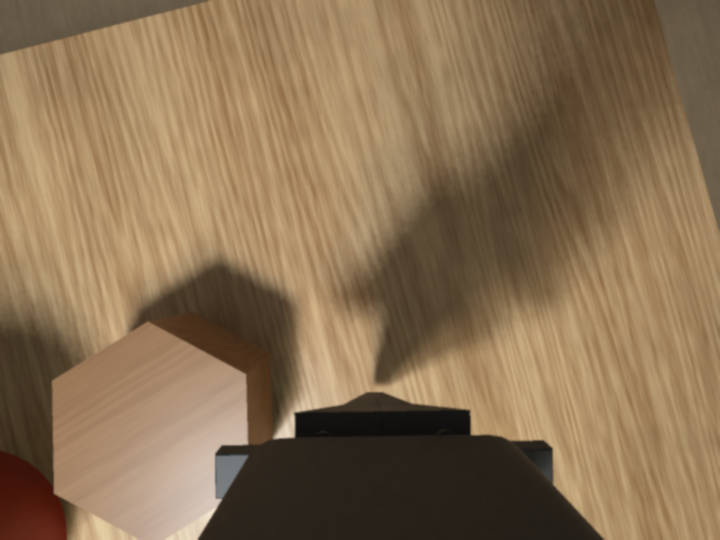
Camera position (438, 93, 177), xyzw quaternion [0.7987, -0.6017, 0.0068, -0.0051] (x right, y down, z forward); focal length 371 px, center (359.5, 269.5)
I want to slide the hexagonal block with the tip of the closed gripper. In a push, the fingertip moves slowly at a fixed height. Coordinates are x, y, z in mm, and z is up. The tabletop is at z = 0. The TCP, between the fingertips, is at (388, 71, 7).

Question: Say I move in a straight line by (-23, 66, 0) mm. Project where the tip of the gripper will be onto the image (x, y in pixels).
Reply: (220, 404)

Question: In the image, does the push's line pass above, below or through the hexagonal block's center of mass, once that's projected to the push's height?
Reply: Through it

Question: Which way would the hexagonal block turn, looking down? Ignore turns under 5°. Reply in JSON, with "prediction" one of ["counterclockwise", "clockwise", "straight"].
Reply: {"prediction": "straight"}

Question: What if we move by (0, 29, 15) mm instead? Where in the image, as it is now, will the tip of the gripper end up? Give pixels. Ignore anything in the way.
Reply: (308, 388)

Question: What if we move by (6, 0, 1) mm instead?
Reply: (378, 383)

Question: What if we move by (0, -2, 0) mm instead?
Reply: (378, 397)
